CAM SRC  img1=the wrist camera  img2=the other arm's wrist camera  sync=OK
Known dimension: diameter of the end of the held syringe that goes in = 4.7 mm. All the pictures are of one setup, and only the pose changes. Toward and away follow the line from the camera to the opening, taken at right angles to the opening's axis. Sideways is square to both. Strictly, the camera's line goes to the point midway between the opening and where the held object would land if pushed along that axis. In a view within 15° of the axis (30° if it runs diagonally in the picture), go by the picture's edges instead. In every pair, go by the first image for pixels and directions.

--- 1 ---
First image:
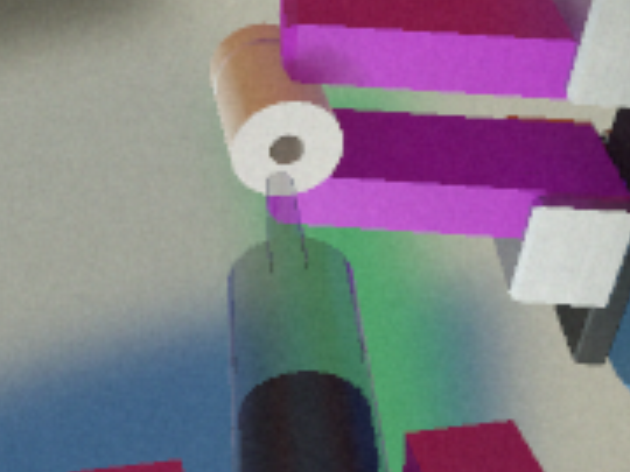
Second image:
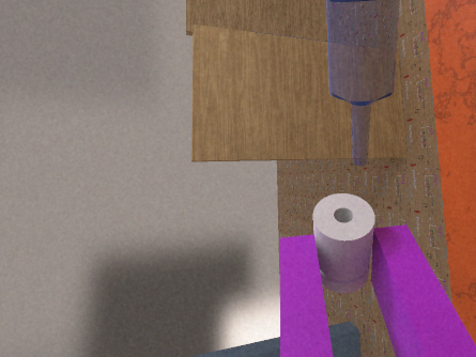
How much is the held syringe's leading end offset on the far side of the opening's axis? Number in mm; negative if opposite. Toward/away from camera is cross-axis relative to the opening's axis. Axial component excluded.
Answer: -6
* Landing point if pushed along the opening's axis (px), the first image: (261, 123)
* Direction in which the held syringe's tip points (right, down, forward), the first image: [0.01, -0.55, 0.84]

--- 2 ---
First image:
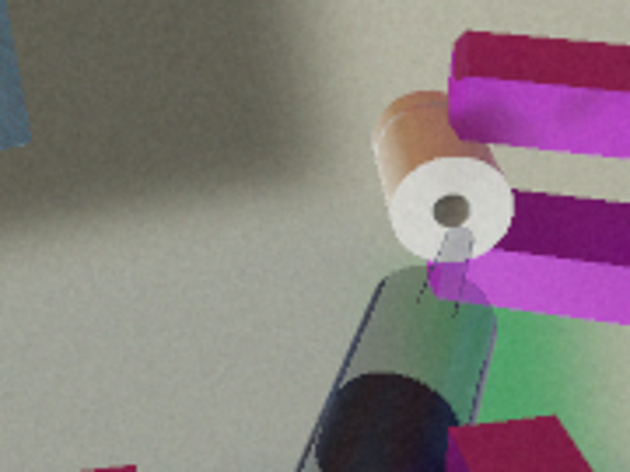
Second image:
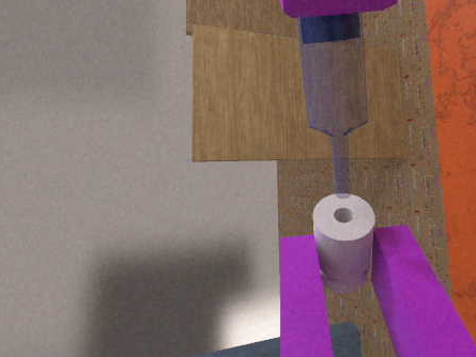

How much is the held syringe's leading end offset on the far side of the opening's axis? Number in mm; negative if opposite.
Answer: 0
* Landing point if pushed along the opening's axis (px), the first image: (450, 211)
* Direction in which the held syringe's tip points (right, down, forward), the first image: [0.39, -0.39, 0.83]

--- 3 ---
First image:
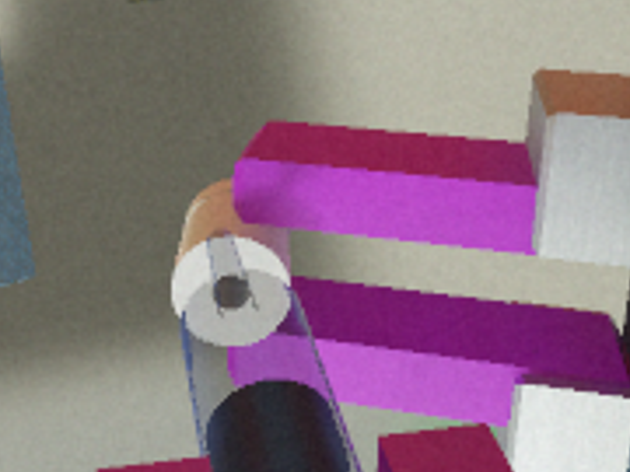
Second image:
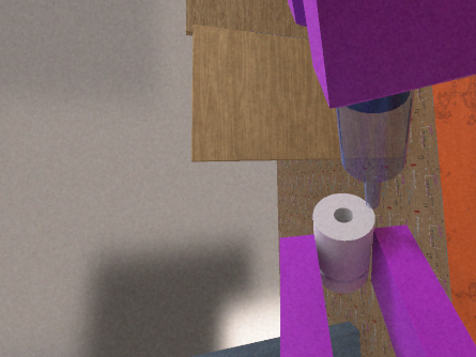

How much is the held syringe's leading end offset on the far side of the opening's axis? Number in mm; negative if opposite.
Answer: -8
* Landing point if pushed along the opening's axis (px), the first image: (220, 235)
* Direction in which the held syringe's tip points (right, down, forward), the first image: [-0.10, -0.39, 0.92]
